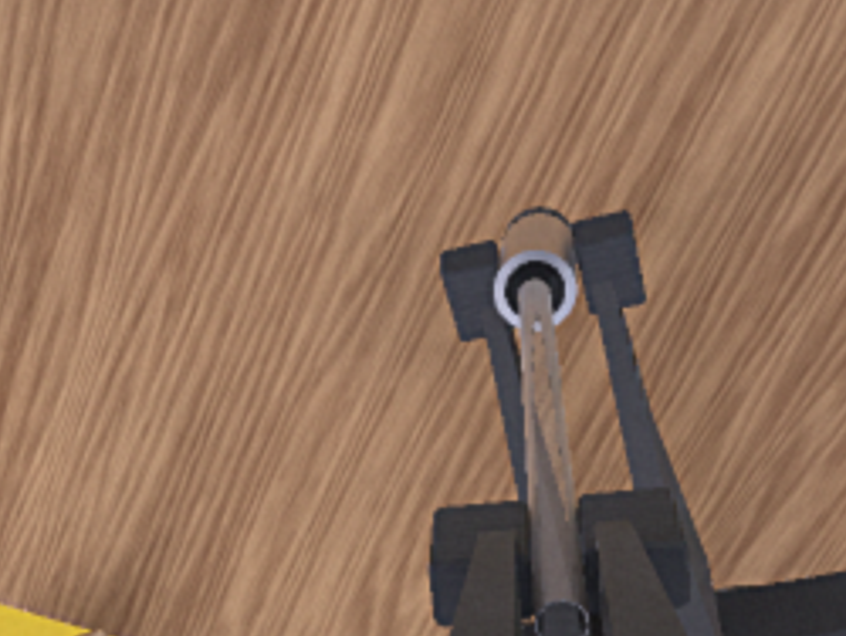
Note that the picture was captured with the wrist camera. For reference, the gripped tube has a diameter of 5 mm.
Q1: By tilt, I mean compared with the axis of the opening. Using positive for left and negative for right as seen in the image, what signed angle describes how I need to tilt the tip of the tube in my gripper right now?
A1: -2°
